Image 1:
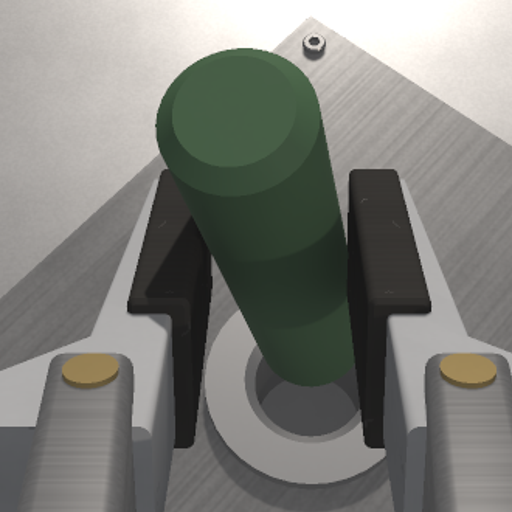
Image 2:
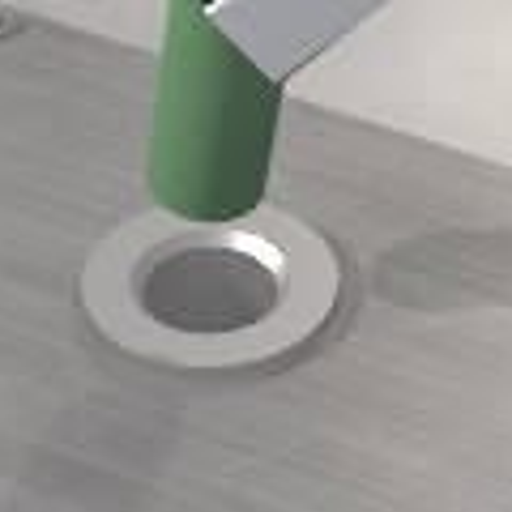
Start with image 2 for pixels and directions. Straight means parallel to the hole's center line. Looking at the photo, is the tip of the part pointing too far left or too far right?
It's pointing too far left.

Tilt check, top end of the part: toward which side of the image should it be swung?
Left

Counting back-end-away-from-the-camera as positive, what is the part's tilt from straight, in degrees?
-6 degrees
